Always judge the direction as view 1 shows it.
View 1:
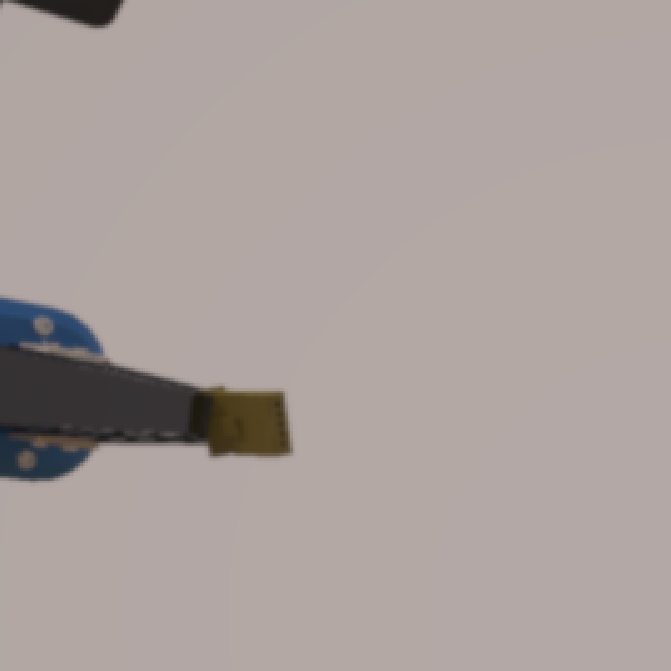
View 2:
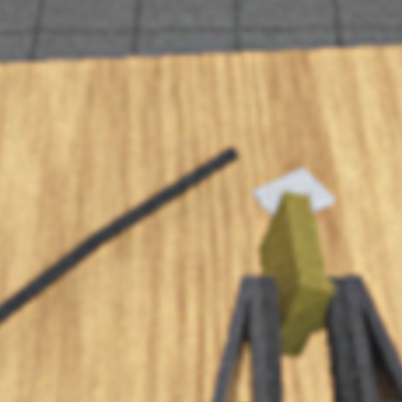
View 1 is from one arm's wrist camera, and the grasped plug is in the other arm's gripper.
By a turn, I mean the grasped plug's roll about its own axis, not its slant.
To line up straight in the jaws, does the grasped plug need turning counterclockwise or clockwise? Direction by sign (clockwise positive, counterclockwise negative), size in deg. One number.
+17
